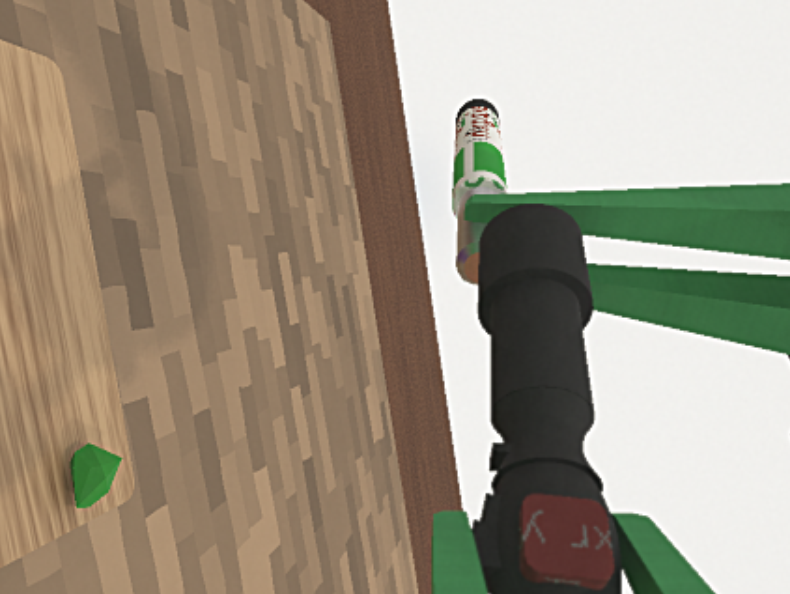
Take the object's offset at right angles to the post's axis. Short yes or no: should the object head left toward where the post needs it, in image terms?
Yes
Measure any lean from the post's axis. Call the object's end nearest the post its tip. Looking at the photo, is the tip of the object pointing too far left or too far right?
It's pointing too far right.
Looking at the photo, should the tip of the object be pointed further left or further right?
It should be pointed further left.
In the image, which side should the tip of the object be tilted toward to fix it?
Left
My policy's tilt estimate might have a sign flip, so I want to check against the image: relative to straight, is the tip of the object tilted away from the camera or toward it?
The tip is tilted toward the camera.
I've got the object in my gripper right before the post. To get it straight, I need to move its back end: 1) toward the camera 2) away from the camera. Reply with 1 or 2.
1
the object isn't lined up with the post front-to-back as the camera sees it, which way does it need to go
back, away from the camera
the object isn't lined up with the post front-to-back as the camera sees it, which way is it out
forward, toward the camera
